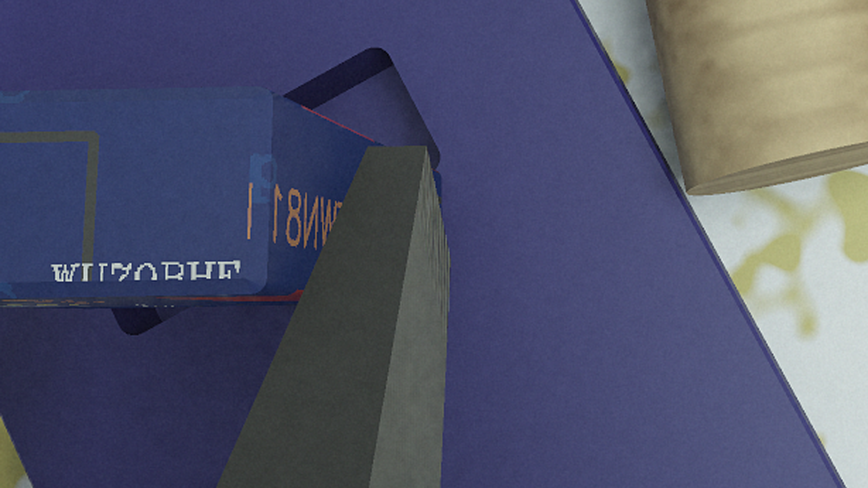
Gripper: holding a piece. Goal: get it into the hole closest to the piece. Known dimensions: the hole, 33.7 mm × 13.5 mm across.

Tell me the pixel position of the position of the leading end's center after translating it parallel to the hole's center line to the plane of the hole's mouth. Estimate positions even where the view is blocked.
[281, 241]

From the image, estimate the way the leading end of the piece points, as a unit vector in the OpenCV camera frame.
[0.01, 0.15, 0.99]

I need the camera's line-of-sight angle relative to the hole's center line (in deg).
23°

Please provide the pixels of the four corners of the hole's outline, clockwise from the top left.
[66, 214], [381, 40], [446, 164], [126, 342]

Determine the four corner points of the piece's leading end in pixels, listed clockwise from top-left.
[100, 186], [434, 180], [432, 293], [94, 299]

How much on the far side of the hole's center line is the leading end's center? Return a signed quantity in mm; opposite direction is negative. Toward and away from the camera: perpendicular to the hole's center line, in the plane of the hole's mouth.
-3.4

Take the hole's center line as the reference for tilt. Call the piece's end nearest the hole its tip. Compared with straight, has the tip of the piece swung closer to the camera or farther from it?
farther

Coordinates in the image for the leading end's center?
[265, 239]

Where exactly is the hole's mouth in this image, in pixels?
[255, 189]

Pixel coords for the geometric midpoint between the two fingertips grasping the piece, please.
[173, 199]

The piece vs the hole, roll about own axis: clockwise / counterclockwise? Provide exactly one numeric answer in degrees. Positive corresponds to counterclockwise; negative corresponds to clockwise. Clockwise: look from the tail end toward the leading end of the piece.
-28

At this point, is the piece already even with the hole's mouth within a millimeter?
No

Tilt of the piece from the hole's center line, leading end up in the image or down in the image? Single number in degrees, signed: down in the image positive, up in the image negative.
1

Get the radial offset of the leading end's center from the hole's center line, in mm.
5.5 mm
